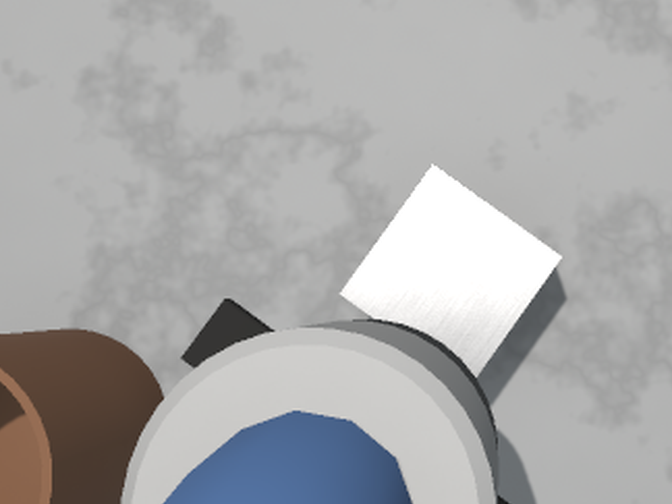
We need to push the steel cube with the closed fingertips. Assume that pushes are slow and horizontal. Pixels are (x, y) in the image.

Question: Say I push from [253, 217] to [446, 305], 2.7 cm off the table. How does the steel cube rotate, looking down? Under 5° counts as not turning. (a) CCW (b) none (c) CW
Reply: a
